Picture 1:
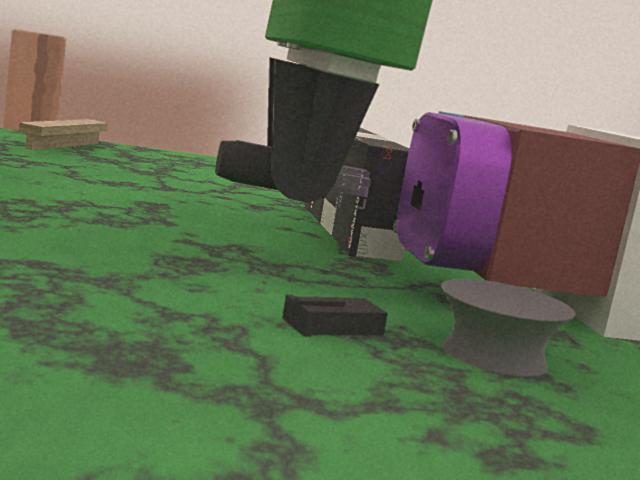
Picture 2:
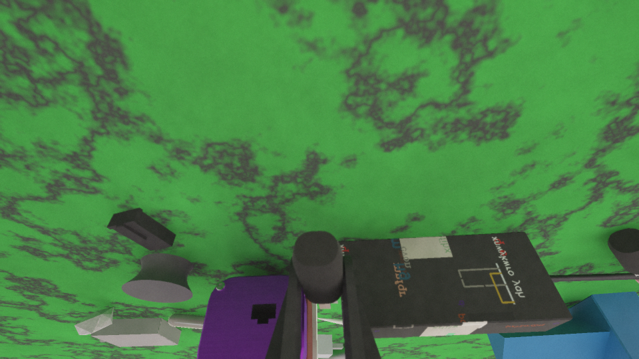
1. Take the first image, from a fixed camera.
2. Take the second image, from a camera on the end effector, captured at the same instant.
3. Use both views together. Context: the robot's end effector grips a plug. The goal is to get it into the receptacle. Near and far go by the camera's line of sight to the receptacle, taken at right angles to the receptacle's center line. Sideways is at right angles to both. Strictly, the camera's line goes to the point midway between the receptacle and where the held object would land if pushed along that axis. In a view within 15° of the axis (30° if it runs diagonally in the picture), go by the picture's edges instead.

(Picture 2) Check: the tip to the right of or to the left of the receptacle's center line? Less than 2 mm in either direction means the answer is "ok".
right
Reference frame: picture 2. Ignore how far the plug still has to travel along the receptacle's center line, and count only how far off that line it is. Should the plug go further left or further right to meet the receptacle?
left
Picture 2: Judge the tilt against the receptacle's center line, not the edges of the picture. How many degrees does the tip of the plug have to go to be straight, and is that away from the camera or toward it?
2°, toward the camera
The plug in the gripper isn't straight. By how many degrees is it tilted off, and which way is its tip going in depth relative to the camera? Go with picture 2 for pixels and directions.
2°, tip away from the camera
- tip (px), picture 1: (365, 185)
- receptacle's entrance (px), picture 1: (417, 197)
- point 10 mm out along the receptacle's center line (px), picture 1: (388, 193)
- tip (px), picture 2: (325, 296)
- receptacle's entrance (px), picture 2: (263, 311)
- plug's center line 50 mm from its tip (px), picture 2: (317, 253)
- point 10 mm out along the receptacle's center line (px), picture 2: (259, 304)
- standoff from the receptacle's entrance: 10.4 mm
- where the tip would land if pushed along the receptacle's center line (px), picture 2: (325, 303)
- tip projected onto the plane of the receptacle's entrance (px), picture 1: (392, 189)
